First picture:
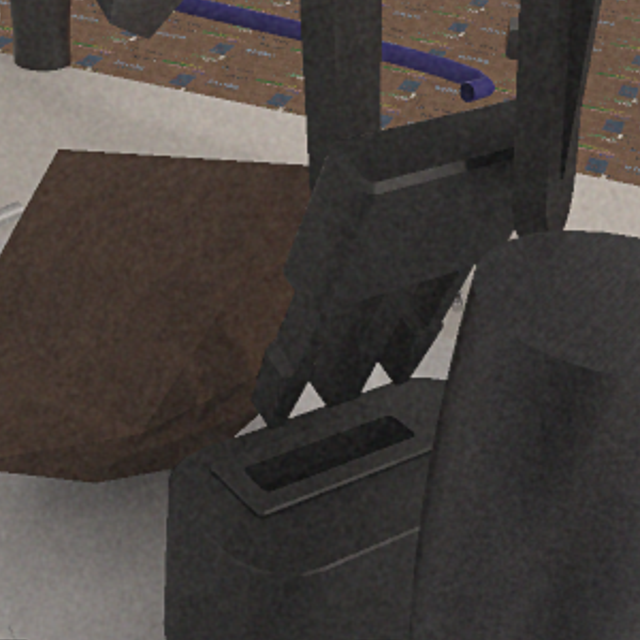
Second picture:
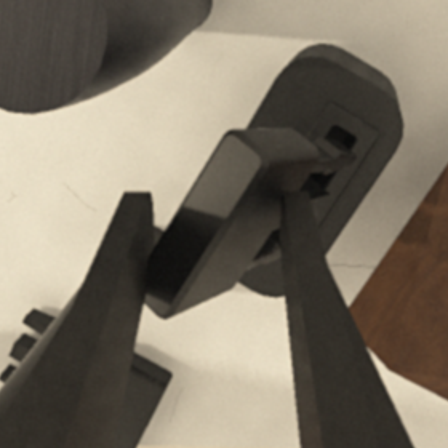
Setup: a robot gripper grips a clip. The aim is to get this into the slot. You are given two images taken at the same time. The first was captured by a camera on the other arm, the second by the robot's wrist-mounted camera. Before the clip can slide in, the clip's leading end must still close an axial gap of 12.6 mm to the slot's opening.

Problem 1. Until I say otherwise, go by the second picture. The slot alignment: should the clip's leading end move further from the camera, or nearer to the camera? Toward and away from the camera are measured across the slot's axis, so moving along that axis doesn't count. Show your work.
The second picture: tip at (313, 196), slot at (313, 182)
The first picture: tip at (331, 389), slot at (331, 451)
Let g be the gap along the axis, d the offset away from the second picture's camera, and s the offset to the right in the second picture
s ≈ 1.0 mm
In the second picture it looks 3.1 mm out along the axis: 0.31 g + 0.95 d - 0.01 s = 3.1
In the first picture it looks 10.1 mm out along the axis: 0.81 g + 0.51 d + 0.3 s = 10.1
Solving: g = 12.6 mm, d = -0.8 mm
Final answer: Further
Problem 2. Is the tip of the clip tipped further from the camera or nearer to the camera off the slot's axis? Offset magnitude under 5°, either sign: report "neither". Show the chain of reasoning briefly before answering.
Tip at (313, 196)
50 mm back along its center line: (206, 224)
If it were straight, that would be at (289, 293)
The difference has a component of 34.2 px nearer to the camera
At about 5.53 px/mm, that's 34.2 / 5.53 = 6.2 mm
Its rear end leans asin(6.2 / 50) = 7° that way, so its tip points further from the camera
Final answer: Further
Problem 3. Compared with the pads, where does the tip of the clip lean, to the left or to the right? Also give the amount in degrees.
28° right
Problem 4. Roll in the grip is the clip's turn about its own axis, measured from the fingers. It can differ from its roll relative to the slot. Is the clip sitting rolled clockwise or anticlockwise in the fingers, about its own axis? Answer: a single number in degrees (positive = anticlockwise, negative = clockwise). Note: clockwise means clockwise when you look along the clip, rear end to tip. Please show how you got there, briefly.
Across its tip, its midline runs from (303, 187) to (324, 204)
Square in the fingers, that would run from (300, 195) to (327, 196)
So it's rolled about 35° clockwise
Final answer: -35
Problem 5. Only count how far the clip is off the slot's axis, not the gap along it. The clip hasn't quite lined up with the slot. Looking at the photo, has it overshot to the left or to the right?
It has overshot to the right.
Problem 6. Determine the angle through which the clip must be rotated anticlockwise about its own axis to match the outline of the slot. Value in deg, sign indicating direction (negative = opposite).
+1
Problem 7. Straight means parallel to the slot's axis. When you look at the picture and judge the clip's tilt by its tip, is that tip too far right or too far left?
The tip is too far right.
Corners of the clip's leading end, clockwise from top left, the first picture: (249, 398), (388, 351), (410, 381), (270, 430)
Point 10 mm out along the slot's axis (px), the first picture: (337, 403)
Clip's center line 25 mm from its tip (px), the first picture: (382, 287)
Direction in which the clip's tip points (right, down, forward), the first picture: [-0.23, 0.53, 0.81]
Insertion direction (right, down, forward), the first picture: [-0.06, 0.78, 0.62]
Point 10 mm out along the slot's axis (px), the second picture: (309, 194)
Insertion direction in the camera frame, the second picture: [0.19, -0.20, 0.96]
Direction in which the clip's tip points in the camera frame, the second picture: [0.46, 0.02, 0.89]
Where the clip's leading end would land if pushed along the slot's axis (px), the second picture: (317, 180)
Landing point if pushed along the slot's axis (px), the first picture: (323, 451)
